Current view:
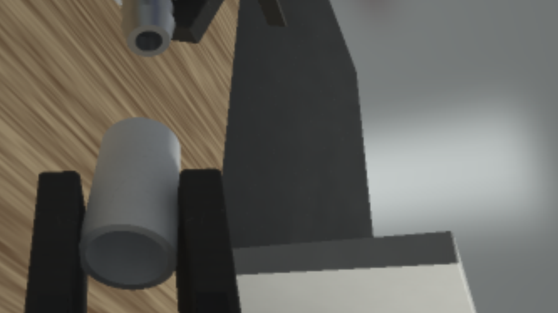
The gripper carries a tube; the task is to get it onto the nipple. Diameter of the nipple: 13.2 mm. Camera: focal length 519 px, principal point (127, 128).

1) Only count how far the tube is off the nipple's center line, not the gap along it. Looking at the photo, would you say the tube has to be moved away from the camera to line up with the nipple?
No
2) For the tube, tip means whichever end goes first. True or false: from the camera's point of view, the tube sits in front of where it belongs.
False
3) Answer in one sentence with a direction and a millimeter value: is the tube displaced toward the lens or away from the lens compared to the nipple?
It is displaced 3.5 mm away from the lens.
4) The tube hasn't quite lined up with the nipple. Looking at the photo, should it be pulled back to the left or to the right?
It should be pulled back to the right.
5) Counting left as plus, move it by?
-2.9 mm
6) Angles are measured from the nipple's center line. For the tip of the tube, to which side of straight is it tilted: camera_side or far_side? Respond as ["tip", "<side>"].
["tip", "far_side"]
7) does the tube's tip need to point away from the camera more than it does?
no
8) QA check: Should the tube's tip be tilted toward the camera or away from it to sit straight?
The tip should be tilted 16° toward the camera.
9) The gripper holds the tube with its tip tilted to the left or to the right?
The tip is tilted to the right.
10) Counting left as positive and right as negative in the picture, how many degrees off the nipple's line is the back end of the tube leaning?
6°
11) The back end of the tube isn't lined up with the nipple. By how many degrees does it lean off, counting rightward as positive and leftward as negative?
-6°
